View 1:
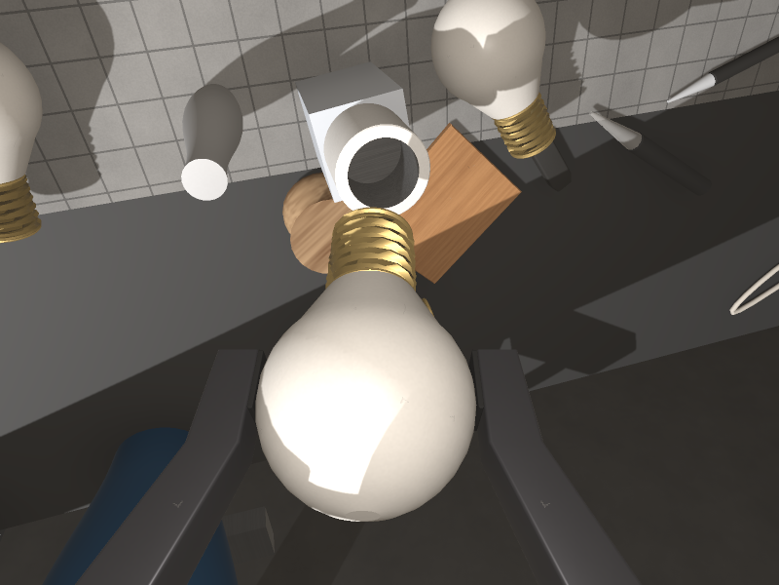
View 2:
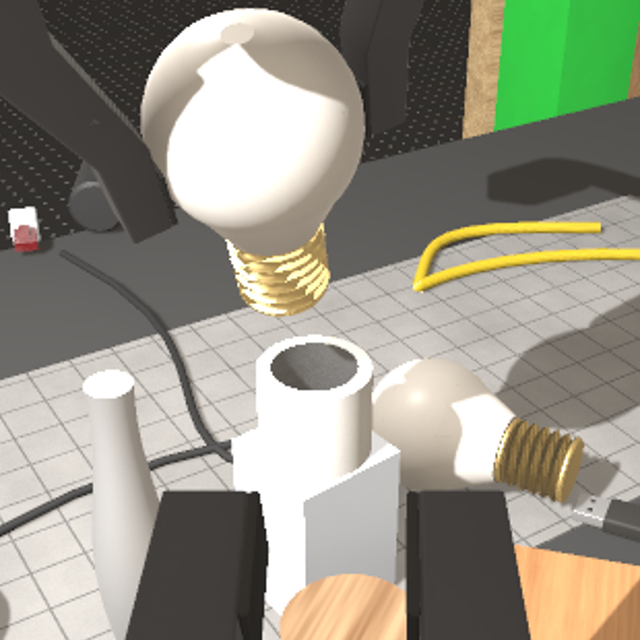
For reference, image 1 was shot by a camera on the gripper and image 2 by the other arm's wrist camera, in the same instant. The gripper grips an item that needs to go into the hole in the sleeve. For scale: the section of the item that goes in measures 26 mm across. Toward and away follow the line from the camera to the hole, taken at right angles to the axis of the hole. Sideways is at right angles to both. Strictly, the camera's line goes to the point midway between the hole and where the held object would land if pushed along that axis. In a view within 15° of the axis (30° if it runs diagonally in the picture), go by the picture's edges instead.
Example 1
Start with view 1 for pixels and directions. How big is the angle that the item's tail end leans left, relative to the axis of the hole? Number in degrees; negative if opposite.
20
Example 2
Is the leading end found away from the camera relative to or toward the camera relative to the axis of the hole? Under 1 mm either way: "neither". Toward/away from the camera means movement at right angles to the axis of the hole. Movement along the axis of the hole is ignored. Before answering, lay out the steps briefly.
View 1: leading end at (373, 236), hole at (383, 174)
View 2: leading end at (284, 282), hole at (314, 366)
Let g be the gap along the axis, d the offset away from view 1's camera, and s the offset to the right in view 1
s ≈ -13.3 mm
In view 1 it looks 13.7 mm out along the axis: 0.41 g + 0.91 d + 0.08 s = 13.7
In view 2 it looks 23.2 mm out along the axis: 0.83 g - 0.34 d + 0.43 s = 23.2
Solving: g = 35.0 mm, d = 0.4 mm
Answer: neither
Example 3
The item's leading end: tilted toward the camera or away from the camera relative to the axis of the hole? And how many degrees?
Toward, 9°
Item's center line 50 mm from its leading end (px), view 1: (368, 377)
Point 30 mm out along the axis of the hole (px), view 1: (405, 207)
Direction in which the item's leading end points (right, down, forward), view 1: [0.00, -0.77, 0.63]
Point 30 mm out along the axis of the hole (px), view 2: (313, 279)
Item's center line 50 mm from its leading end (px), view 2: (258, 147)
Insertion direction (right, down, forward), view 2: [-0.03, 0.83, 0.56]
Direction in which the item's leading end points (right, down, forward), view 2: [0.04, 0.57, 0.82]
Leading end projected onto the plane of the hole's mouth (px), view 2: (287, 386)
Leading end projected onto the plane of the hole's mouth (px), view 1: (352, 193)
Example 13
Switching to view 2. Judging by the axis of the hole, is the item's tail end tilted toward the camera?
Yes
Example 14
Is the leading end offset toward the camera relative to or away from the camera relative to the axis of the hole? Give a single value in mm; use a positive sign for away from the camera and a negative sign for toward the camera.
-10.5
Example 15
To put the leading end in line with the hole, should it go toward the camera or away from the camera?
Away
